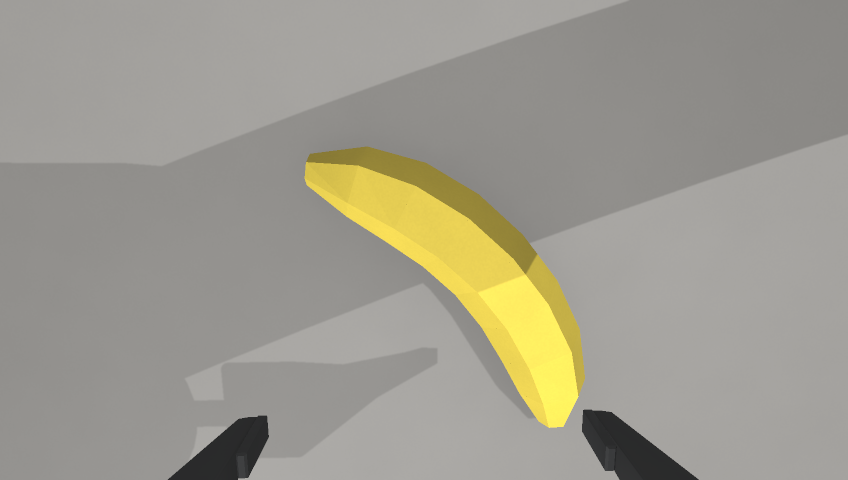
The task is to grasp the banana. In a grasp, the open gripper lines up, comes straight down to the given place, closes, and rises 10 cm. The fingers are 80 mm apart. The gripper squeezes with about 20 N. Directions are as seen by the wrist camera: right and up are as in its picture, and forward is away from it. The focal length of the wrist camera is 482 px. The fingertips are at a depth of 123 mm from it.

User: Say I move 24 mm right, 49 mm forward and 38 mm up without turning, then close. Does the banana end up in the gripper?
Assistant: Yes
